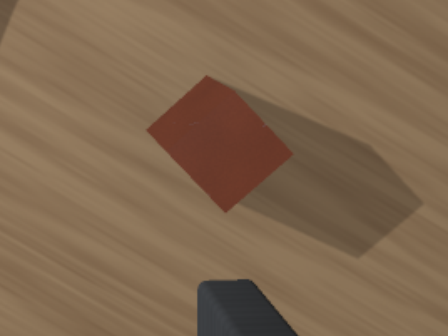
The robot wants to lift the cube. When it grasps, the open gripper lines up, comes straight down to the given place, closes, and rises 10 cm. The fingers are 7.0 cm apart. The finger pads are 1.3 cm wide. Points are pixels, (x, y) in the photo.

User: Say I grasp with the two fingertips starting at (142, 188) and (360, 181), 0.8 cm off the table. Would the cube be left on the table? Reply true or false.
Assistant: true
